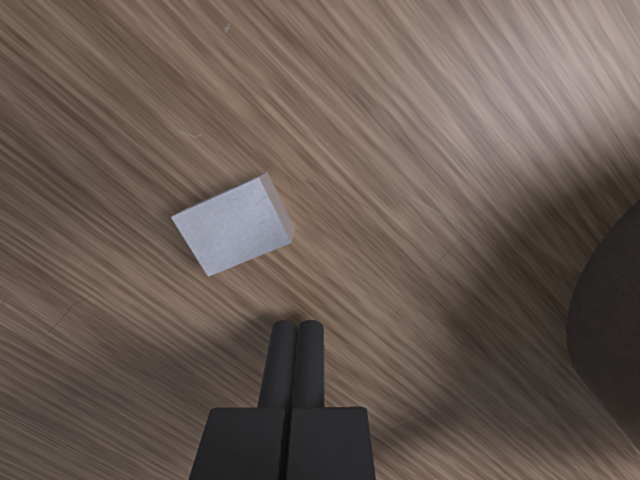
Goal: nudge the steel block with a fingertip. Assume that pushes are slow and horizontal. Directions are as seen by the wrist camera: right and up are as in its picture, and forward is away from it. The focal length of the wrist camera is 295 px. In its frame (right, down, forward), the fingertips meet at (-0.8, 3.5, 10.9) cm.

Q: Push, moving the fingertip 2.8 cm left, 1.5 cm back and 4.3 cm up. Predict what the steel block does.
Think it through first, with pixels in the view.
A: The push goes from (298, 333) to (207, 215).
In the view, it goes mostly up.
The center of mass is at (237, 223).
The push's line passes left of the center of mass.
Pushing up, left of the center of mass, turns it clockwise.
Answer: It slides, and turns clockwise by about 35° (seen from above).
